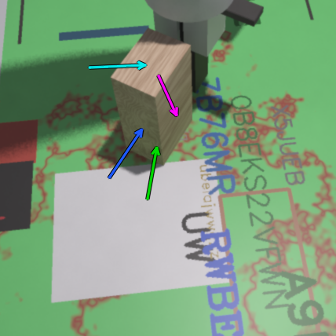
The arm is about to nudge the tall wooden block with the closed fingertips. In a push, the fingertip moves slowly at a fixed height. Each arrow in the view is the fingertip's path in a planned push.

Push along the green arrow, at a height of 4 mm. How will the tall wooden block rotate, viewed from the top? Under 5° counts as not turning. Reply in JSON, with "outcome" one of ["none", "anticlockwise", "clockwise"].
{"outcome": "none"}

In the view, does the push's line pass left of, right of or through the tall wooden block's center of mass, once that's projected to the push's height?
Through it

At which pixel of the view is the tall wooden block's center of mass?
[156, 100]

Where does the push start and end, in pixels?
From [147, 198] to [156, 147]
